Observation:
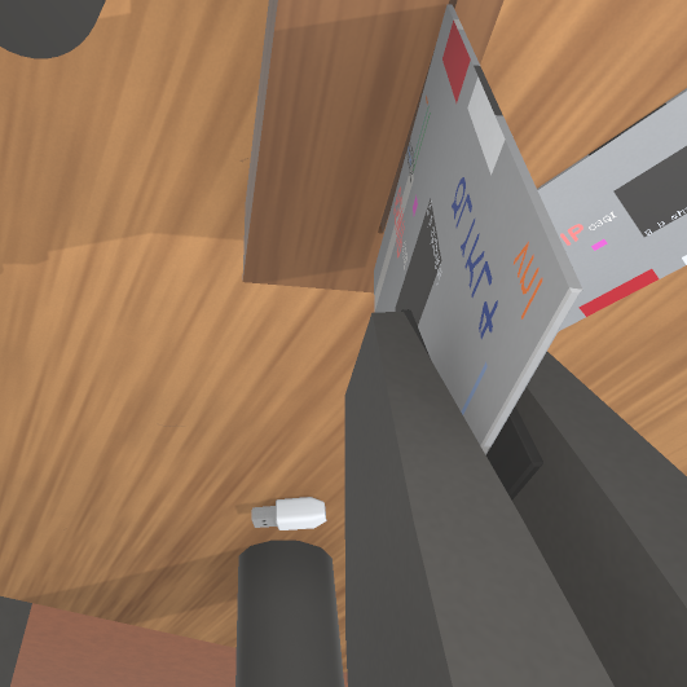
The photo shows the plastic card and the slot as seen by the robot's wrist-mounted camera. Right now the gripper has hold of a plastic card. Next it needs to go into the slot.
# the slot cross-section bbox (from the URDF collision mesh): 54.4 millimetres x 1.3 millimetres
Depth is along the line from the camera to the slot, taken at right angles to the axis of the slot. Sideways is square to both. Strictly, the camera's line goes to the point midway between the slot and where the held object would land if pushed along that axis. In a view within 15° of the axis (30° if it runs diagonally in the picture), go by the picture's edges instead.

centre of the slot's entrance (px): (418, 111)
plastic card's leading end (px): (406, 158)
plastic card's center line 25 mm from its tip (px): (414, 218)
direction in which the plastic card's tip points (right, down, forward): [0.20, -0.69, 0.70]
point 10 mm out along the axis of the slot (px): (428, 134)
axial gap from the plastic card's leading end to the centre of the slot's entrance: 1 mm
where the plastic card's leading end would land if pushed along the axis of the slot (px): (405, 155)
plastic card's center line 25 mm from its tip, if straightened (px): (430, 225)
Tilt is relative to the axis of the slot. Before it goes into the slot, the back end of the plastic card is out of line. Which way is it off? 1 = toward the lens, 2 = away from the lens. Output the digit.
1
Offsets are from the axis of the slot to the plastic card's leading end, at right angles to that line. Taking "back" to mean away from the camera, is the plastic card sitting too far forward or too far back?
too far back
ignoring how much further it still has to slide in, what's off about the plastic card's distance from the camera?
it's too far
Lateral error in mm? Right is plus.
-5 mm
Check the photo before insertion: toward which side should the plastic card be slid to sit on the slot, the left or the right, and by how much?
The right, 5 mm
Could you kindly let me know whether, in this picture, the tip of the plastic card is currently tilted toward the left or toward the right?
The tip is tilted toward the right.
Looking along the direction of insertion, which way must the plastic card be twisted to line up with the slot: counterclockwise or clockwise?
clockwise
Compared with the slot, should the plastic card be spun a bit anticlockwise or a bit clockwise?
clockwise
